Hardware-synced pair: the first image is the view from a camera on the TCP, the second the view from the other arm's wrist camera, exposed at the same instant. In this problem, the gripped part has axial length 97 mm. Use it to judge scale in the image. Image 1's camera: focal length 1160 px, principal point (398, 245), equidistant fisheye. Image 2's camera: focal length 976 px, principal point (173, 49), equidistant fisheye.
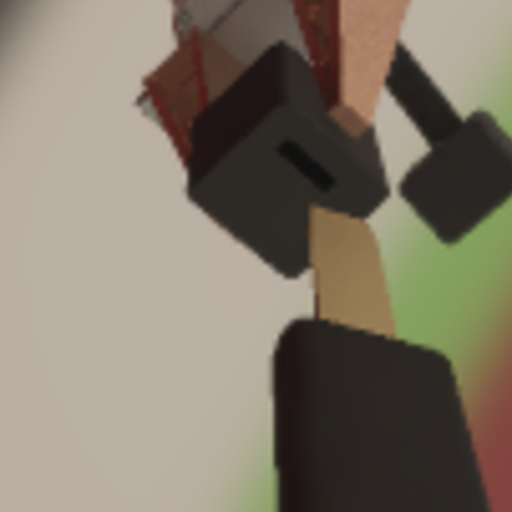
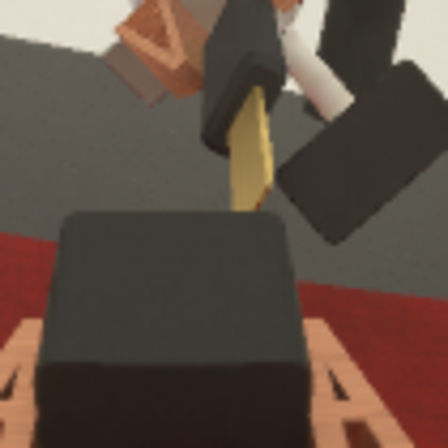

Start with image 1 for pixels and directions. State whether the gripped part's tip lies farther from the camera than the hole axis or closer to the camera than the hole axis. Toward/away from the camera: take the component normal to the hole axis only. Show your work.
Leading end at (339, 215), hole at (307, 165)
Gap along the axis ≈ 27.8 mm
Pushed straight in, it lands at (328, 141)
Its miss has a component of 21.3 px closer to the camera
Scale that way ≈ 4.89 px/mm
Offset = 21.3 / 4.89 = 4.4 mm
So: Closer

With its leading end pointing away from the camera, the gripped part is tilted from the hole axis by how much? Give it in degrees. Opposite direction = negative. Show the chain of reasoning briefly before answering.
Leading end at (339, 215)
50 mm back along its center line: (367, 394)
If it were straight, that would be at (370, 411)
The difference has a component of 17.2 px closer to the camera
At about 6.24 px/mm, that's 17.2 / 6.24 = 2.8 mm
Its back end leans asin(2.8 / 50) = 3° that way, so its leading end points farther from the camera
So: 3

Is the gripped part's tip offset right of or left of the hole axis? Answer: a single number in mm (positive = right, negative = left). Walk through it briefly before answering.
Leading end at (339, 215), hole at (307, 165)
Gap along the axis ≈ 27.8 mm
Pushed straight in, it lands at (328, 141)
Its miss has a component of 24.4 px right
Scale that way ≈ 5.47 px/mm
Offset = 24.4 / 5.47 = 4.5 mm
So: 4.5

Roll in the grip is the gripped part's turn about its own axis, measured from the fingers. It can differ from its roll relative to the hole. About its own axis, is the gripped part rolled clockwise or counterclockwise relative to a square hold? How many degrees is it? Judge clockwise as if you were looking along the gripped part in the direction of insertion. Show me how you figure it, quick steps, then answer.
Across its leading end, its midline runs from (311, 207) to (368, 224)
Square in the fingers, that would run from (309, 217) to (370, 214)
So it's rolled about 21° clockwise
So: Clockwise, 21°

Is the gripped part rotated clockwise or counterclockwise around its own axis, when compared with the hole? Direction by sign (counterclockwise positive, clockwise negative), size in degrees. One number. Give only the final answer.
26

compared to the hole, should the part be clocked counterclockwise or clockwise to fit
clockwise
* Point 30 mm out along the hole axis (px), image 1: (316, 249)
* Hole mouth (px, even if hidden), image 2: (223, 315)
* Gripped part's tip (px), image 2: (254, 211)
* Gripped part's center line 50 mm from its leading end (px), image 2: (243, 94)
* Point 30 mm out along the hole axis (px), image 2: (214, 201)
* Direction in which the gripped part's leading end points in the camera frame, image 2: [-0.03, 0.32, -0.95]
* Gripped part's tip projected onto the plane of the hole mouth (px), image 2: (269, 319)

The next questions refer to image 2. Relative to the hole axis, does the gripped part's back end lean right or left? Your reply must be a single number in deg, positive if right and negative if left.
1
